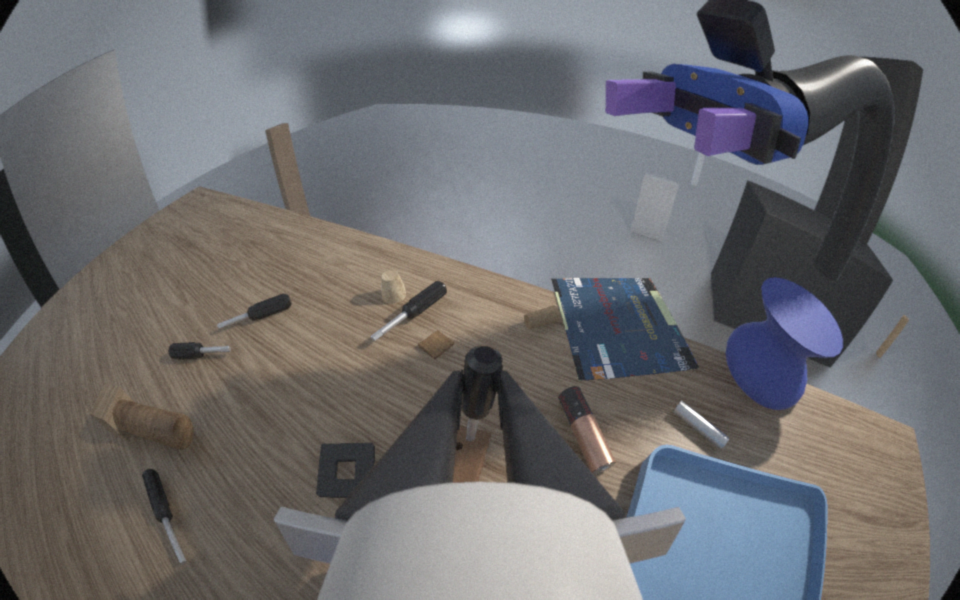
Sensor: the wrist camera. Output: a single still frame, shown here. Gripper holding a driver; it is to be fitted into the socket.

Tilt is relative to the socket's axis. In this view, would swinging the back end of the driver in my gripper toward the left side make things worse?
No
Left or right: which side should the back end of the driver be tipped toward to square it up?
Left
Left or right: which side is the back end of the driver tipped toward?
Right
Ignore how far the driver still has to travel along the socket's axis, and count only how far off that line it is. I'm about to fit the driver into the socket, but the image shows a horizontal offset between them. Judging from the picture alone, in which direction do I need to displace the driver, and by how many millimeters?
Left, 8 mm.
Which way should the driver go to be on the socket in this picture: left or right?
left
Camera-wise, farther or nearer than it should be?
Farther
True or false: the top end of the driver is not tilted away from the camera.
True
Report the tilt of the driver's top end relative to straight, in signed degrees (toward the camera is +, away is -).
+2°
